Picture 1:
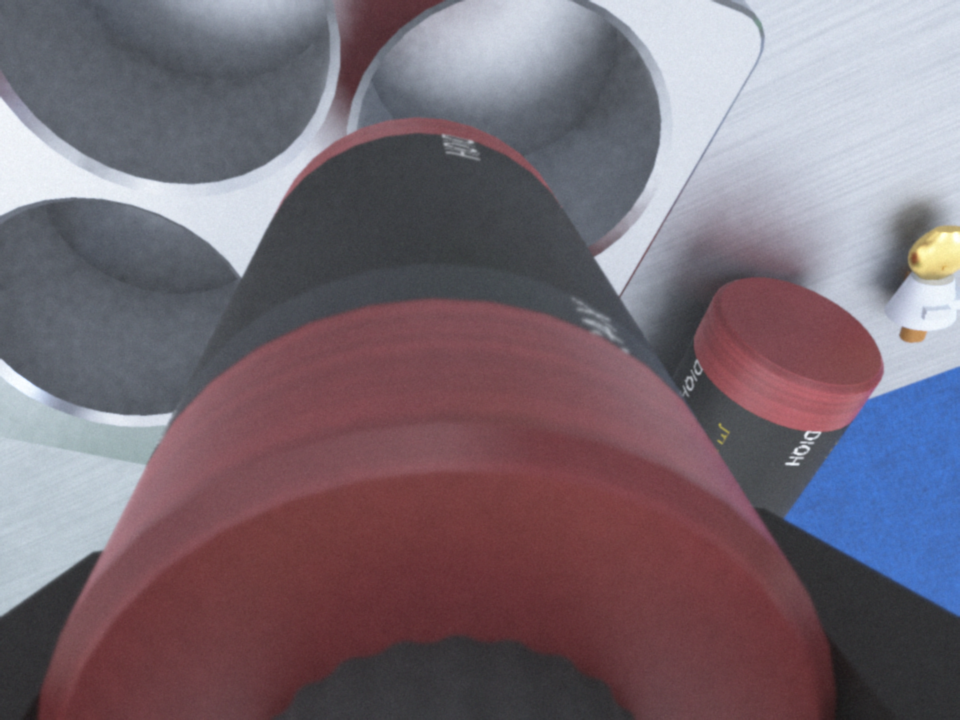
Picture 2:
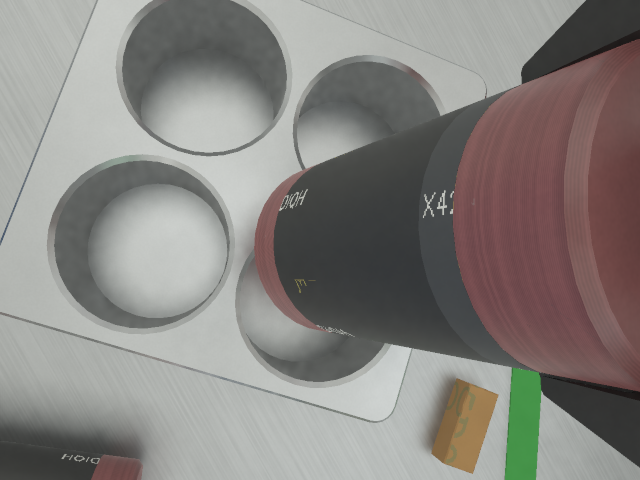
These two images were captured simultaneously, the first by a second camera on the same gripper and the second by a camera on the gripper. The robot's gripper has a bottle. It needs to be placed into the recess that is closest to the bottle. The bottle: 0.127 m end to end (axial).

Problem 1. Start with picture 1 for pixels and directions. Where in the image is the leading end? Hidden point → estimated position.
(421, 269)
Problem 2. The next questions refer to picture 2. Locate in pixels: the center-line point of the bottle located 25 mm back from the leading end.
(369, 244)
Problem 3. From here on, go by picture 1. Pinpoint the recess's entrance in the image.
(510, 151)
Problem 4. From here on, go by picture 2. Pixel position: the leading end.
(328, 248)
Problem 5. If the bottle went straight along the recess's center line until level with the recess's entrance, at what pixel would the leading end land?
(310, 253)
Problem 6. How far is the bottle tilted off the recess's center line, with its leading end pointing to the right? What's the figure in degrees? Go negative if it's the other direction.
-17.2
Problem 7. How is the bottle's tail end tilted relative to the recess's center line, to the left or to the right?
right
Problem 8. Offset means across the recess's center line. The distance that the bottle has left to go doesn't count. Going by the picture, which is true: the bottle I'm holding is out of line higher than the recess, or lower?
higher
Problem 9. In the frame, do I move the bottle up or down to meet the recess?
down
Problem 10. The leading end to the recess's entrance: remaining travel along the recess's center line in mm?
36.7 mm
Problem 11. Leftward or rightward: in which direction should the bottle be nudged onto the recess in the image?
Rightward
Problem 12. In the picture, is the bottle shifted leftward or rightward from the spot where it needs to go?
It's shifted leftward.
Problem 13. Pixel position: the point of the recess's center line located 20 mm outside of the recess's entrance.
(331, 303)
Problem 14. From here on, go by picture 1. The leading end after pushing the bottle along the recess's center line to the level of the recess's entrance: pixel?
(418, 169)
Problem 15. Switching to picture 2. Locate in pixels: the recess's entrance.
(321, 301)
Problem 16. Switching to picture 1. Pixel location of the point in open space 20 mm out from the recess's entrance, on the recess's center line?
(519, 200)
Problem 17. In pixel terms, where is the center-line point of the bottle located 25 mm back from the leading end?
(423, 318)
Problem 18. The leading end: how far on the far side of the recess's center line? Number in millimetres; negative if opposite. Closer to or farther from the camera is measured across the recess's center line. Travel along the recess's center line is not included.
+2.1
